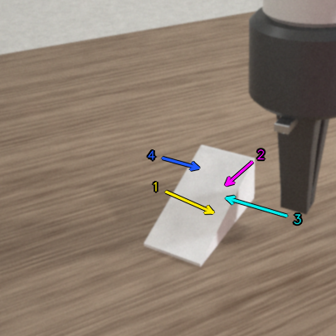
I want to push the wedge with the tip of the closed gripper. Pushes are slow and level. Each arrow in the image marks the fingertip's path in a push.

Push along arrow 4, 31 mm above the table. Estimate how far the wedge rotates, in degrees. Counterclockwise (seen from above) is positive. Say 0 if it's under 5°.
-9

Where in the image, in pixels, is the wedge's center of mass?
(209, 198)

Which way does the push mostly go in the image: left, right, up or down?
right

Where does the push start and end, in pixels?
From (162, 158) to (198, 167)
